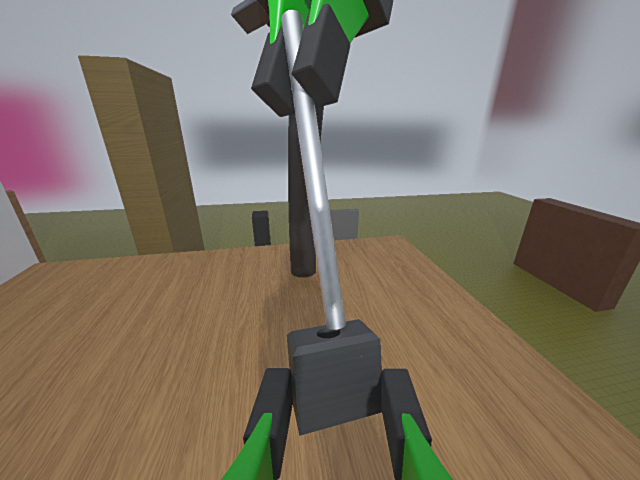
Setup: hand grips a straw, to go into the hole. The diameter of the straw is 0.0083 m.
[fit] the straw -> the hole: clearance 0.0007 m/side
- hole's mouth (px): [328, 332]
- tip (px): [336, 325]
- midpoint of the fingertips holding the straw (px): [293, 95]
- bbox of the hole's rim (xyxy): [316, 327, 340, 338]
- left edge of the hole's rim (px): [316, 333]
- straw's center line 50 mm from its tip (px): [319, 206]
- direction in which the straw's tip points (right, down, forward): [0.14, 0.99, 0.04]
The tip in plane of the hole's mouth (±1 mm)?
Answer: yes
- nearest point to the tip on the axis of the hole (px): [328, 331]
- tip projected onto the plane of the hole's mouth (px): [336, 326]
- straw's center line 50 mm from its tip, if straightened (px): [328, 205]
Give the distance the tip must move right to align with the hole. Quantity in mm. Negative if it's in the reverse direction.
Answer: -3.4
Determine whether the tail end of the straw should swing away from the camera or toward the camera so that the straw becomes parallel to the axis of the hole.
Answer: toward
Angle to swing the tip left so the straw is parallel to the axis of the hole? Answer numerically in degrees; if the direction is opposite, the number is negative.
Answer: 4.4
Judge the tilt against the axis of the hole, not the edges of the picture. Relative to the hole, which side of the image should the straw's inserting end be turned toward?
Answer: Left
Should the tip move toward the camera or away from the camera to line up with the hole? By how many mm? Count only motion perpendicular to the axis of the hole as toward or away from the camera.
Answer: toward, 5.1 mm
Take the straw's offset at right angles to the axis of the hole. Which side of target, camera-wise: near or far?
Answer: Far.
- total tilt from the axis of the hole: 5.6°
